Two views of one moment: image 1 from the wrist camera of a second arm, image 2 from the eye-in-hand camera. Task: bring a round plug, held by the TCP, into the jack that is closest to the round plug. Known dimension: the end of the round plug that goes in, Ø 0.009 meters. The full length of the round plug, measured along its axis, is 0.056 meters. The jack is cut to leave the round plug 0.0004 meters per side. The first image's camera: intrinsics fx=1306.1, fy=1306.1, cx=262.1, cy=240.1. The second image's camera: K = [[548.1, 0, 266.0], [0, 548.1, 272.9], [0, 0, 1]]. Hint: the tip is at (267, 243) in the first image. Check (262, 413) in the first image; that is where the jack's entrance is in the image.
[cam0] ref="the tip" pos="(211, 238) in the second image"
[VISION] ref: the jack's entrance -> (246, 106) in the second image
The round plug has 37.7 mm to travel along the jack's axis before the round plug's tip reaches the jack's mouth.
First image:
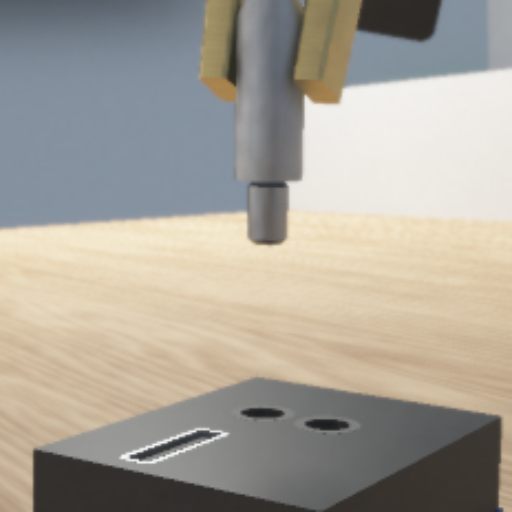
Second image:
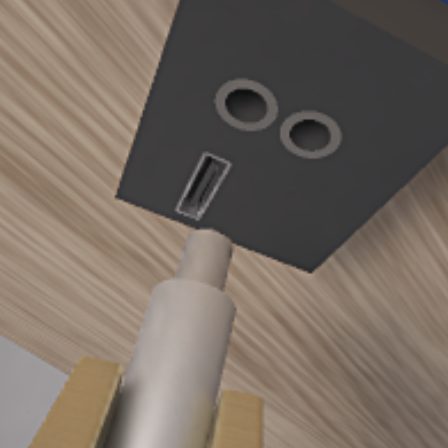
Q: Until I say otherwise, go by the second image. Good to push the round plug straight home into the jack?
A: Yes. It's lined up and straight, so slide it straight in.
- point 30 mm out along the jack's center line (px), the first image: (265, 279)
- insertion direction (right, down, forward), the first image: [-0.02, 0.99, 0.11]
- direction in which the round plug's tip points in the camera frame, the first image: [-0.02, 0.99, 0.12]
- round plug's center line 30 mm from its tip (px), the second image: (171, 389)
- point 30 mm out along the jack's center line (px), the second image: (219, 207)
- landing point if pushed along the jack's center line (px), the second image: (246, 105)
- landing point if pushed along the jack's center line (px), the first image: (263, 413)
